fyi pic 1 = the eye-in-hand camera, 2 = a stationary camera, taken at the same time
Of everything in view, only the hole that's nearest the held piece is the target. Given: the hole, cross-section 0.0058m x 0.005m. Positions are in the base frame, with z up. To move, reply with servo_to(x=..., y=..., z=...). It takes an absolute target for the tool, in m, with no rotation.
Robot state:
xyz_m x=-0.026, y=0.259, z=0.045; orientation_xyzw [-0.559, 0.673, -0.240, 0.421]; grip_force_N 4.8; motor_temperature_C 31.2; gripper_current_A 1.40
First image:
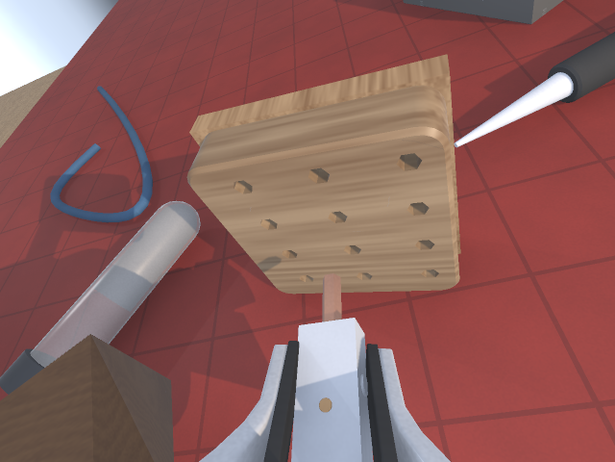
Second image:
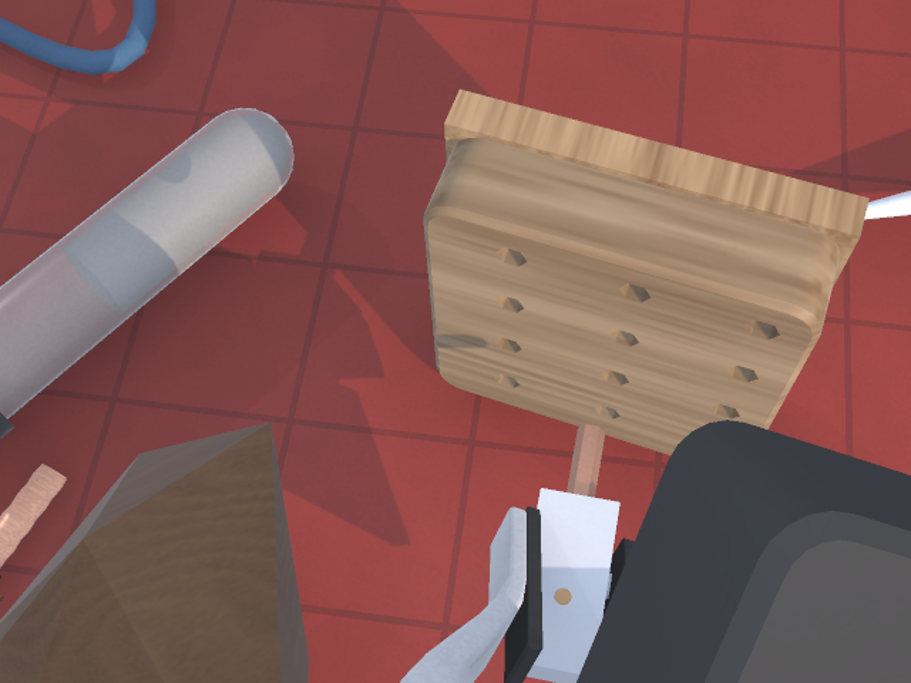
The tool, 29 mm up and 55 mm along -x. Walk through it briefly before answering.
Now at x=-0.026, y=0.259, z=0.045
Move by x=-0.055, y=0.000, z=0.029
x: -0.026 - 0.055 = -0.081
y: 0.259 + 0.000 = 0.259
z: 0.045 + 0.029 = 0.074
So: servo_to(x=-0.081, y=0.259, z=0.074)
